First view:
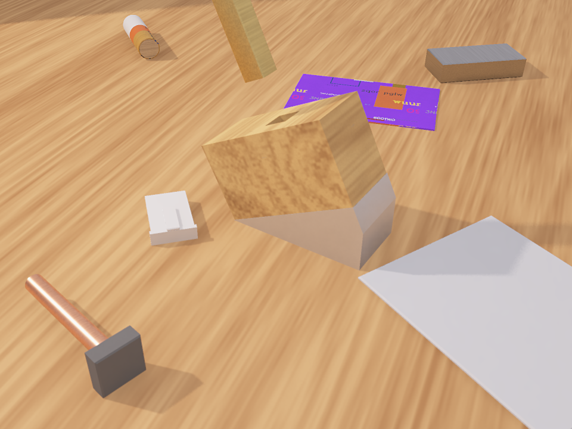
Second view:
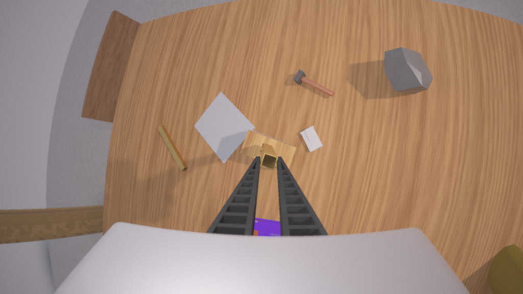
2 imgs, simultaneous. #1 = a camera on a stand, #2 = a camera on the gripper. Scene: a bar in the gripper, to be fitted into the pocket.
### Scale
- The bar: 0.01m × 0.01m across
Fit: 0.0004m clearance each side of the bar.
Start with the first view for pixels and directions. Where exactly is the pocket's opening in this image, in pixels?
[282, 118]
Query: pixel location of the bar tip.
[261, 76]
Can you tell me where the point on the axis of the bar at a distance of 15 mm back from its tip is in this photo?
[246, 39]
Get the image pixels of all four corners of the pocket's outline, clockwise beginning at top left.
[264, 126], [279, 115], [299, 110], [285, 121]
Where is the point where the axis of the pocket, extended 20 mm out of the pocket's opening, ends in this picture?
[263, 71]
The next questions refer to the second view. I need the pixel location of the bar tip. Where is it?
[266, 148]
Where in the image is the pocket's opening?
[265, 148]
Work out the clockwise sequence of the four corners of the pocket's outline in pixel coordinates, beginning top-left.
[262, 143], [271, 146], [268, 154], [259, 151]
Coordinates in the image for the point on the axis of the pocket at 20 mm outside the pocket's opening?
[266, 150]
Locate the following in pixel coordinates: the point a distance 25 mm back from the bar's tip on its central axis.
[267, 150]
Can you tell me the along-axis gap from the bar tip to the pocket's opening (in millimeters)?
18.8 mm
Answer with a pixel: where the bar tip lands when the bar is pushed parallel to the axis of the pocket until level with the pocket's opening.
[266, 147]
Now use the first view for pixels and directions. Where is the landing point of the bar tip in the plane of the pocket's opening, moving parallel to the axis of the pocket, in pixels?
[279, 120]
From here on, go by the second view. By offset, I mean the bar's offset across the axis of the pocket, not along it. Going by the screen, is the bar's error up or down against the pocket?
The error is up on the screen.
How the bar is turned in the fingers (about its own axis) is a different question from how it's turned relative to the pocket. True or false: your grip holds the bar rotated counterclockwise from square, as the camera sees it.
False
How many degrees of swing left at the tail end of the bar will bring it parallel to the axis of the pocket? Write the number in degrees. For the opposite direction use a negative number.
-1
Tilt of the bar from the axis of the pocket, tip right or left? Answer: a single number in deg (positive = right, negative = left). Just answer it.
1
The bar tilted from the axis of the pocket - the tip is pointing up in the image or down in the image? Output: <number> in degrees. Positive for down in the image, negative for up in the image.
0
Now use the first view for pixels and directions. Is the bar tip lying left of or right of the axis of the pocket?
left
